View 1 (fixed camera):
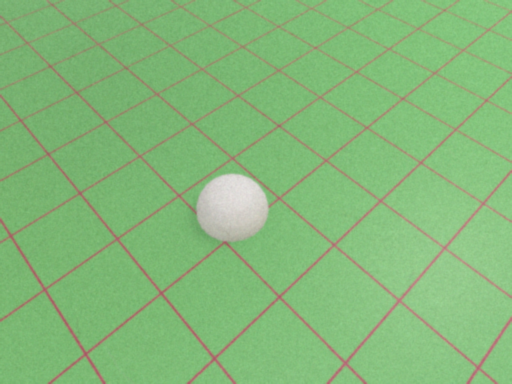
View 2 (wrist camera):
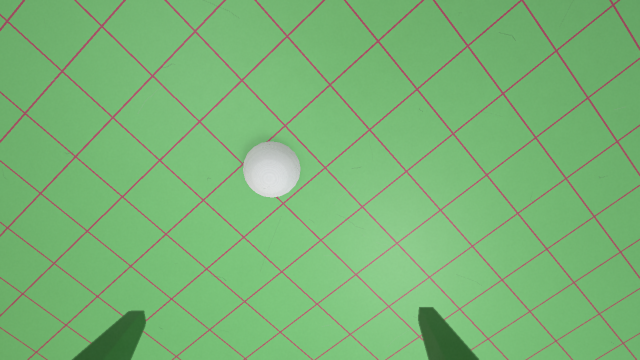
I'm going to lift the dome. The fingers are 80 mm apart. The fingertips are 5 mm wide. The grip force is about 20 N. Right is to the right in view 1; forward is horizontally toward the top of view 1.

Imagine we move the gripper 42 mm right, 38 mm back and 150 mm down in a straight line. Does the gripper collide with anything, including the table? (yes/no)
no
